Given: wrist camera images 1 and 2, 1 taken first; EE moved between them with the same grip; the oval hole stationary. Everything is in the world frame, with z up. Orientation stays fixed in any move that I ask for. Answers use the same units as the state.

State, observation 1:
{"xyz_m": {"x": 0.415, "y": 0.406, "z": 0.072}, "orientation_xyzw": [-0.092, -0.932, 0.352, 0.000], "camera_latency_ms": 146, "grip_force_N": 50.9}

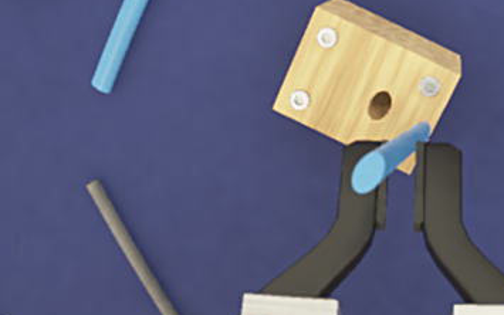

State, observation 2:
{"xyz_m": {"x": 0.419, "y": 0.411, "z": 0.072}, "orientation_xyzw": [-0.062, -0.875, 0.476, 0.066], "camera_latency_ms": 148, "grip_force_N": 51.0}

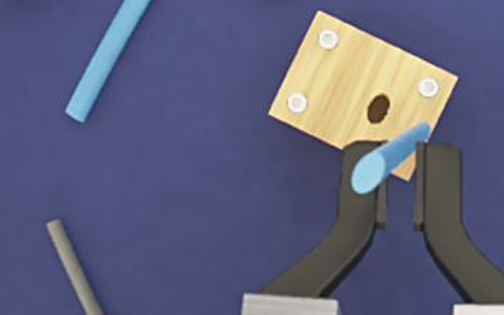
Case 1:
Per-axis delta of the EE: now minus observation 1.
{"x": 0.004, "y": 0.005, "z": 0.000}
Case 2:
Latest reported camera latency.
148 ms
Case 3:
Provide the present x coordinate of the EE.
0.419
